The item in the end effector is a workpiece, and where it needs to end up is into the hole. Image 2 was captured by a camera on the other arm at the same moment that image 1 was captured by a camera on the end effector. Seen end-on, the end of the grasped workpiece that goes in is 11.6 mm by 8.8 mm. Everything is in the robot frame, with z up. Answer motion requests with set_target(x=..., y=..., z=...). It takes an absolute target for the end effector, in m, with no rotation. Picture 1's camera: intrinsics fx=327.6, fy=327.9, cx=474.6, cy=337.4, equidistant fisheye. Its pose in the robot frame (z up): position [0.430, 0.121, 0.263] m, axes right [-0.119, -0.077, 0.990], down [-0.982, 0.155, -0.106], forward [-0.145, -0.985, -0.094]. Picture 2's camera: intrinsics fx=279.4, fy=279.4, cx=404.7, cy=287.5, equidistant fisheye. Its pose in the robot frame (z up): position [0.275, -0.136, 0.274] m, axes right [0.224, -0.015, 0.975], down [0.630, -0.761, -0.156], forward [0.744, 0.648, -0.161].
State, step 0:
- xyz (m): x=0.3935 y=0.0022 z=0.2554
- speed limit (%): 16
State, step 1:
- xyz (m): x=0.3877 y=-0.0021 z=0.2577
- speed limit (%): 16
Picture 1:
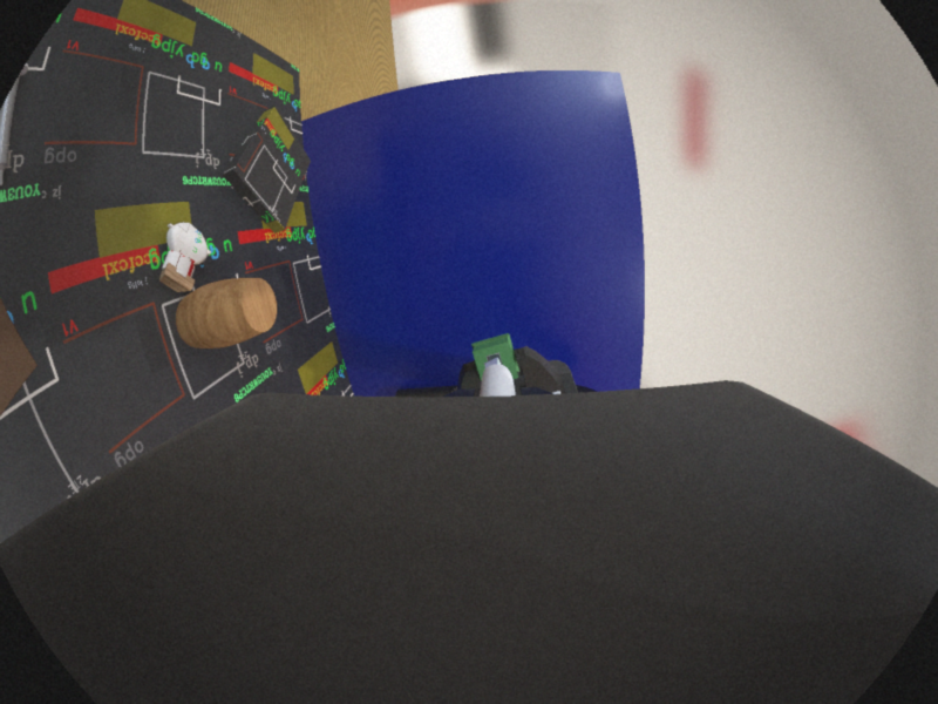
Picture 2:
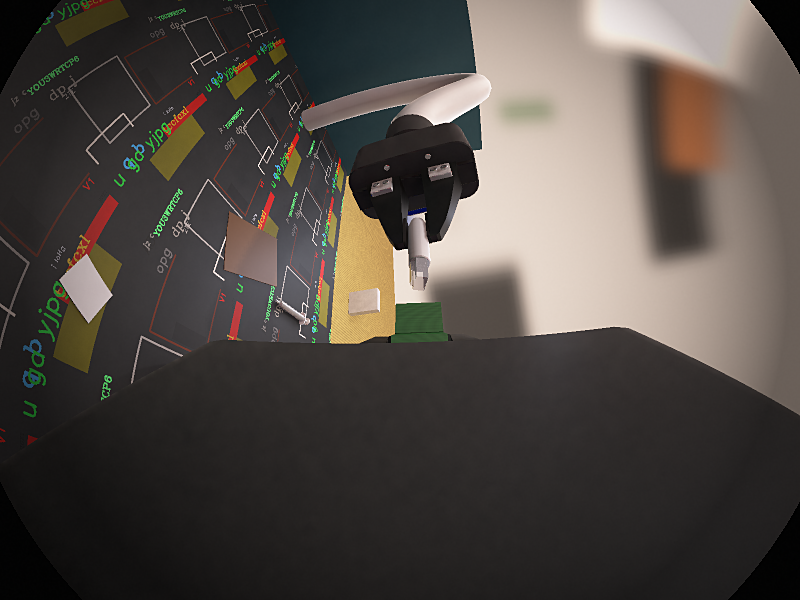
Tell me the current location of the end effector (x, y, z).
x=0.3877 y=-0.0021 z=0.2577
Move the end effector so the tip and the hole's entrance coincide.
set_target(x=0.3849, y=-0.0252, z=0.2562)
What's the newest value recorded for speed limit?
16%
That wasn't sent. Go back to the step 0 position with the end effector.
set_target(x=0.3935, y=0.0022, z=0.2554)
